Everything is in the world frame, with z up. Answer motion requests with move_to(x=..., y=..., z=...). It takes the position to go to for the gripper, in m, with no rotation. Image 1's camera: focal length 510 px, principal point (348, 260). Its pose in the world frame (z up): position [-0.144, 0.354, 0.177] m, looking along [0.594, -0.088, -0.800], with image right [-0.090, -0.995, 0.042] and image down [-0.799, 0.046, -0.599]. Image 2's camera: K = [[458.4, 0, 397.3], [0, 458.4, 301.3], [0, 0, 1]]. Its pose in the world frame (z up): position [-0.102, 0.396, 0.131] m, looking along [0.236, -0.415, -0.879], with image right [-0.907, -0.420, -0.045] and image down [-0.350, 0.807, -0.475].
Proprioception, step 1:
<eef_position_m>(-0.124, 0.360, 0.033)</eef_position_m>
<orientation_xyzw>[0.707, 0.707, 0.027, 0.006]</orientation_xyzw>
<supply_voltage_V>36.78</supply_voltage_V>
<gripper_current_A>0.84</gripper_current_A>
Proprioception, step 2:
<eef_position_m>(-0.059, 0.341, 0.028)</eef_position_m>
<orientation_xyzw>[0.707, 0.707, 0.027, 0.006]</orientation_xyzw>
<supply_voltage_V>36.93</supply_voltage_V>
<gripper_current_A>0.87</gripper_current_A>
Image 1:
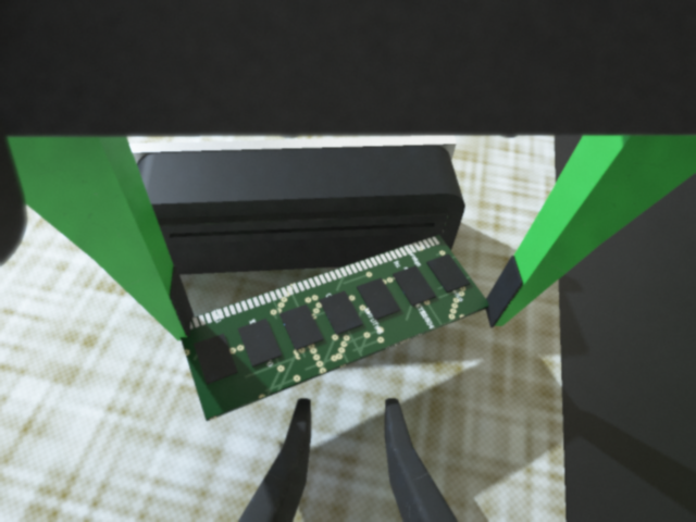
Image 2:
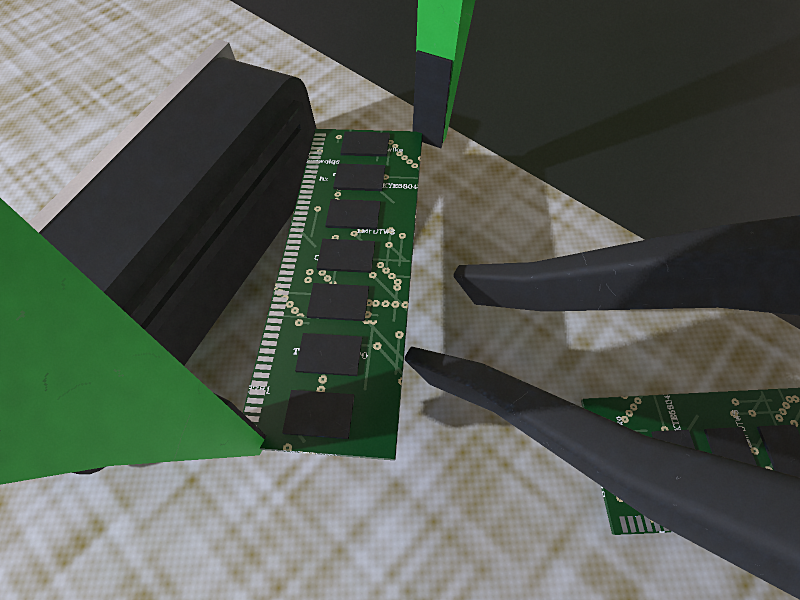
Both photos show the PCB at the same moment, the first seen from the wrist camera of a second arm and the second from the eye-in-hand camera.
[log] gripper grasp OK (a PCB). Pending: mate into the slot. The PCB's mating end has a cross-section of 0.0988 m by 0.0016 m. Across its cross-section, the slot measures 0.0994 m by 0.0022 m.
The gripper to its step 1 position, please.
move_to(x=-0.124, y=0.360, z=0.033)
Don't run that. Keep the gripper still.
move_to(x=-0.059, y=0.341, z=0.028)
